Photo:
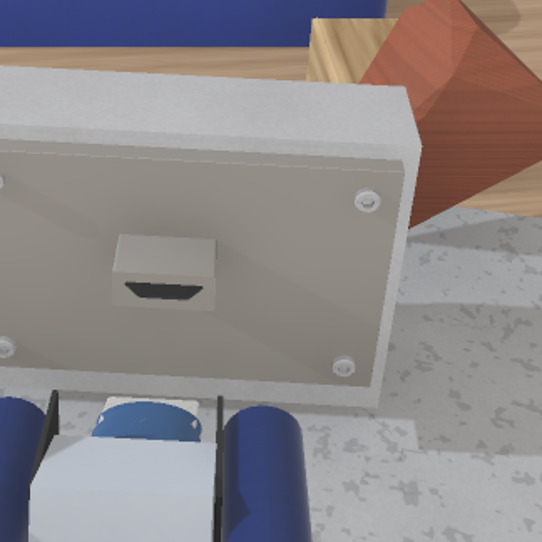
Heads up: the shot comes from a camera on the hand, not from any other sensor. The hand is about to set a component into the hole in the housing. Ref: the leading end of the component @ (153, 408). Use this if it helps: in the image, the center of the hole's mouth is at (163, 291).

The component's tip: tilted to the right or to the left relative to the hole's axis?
Right
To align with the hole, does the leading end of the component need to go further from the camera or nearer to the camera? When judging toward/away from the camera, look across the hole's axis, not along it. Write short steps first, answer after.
Tip at (153, 408), hole at (163, 291)
Gap along the axis ≈ 27.4 mm
Pushed straight in, it lands at (167, 273)
Its miss has a component of 18.7 px nearer to the camera
Scale that way ≈ 4.77 px/mm
Offset = 18.7 / 4.77 = 3.9 mm
Answer: Further
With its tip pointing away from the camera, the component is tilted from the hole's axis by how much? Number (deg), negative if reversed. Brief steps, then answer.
If it were straight, the component would be seen about 48° from end-on
It's seen about 22° from end-on
Its rear end leans 48 - 22 = 26° nearer to the camera, so its tip points further from the camera
Answer: 26
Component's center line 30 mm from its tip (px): (126, 517)
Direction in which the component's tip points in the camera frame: [0.04, -0.01, 1.00]
